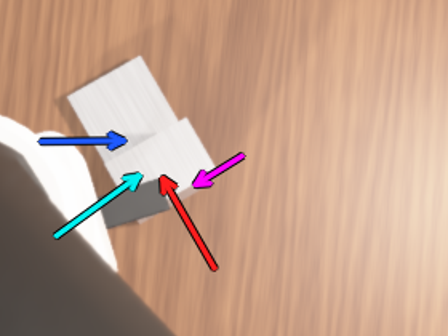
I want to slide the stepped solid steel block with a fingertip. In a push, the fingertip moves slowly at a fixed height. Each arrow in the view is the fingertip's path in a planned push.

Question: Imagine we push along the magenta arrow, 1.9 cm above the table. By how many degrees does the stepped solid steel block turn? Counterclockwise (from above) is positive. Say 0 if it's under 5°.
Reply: -28
